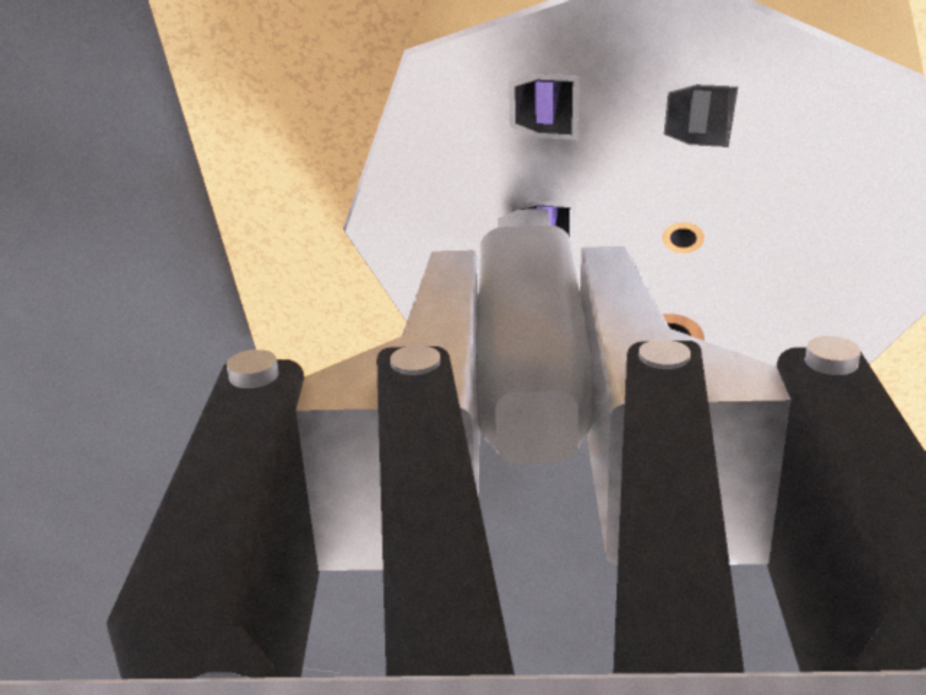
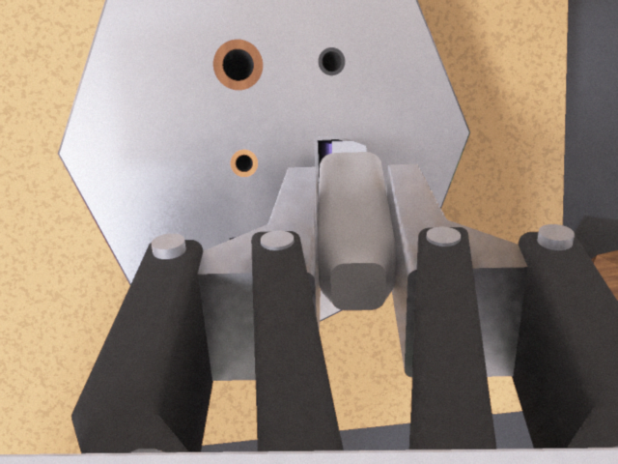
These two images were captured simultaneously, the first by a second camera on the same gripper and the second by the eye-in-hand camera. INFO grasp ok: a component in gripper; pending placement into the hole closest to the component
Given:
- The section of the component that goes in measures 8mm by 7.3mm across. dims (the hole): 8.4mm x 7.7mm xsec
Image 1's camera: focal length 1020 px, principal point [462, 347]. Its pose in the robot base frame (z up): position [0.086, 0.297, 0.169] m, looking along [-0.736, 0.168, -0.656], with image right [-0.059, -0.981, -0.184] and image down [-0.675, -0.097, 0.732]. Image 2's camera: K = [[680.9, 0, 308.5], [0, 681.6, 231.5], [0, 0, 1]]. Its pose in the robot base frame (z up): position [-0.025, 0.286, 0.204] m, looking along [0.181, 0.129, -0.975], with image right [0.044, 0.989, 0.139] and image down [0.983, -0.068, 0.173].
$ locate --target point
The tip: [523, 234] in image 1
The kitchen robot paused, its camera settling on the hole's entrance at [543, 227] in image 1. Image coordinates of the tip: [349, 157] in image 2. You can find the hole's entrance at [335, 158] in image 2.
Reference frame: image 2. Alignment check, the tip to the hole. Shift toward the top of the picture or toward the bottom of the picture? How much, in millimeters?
0 mm
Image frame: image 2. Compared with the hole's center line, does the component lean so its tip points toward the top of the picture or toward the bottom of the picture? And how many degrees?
up, 19 degrees
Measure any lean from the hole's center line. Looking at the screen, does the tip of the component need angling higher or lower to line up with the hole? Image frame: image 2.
Lower
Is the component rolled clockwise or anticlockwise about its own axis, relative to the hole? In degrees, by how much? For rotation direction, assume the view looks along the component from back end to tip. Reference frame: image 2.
anticlockwise, 1 degree
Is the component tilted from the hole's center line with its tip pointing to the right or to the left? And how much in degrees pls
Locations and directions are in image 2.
right, 9 degrees
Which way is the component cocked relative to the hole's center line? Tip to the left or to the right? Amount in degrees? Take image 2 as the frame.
right, 9 degrees
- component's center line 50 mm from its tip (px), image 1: [536, 422]
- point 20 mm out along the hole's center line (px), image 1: [524, 324]
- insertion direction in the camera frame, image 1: [0.18, -0.73, 0.66]
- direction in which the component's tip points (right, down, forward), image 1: [0.02, -0.48, 0.87]
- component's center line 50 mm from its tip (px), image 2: [358, 283]
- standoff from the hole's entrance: 2 mm
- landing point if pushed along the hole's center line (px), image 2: [347, 157]
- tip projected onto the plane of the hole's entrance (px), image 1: [525, 226]
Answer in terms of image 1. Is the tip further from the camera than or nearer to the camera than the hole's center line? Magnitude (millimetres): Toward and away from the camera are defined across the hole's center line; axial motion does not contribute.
further, 1 mm
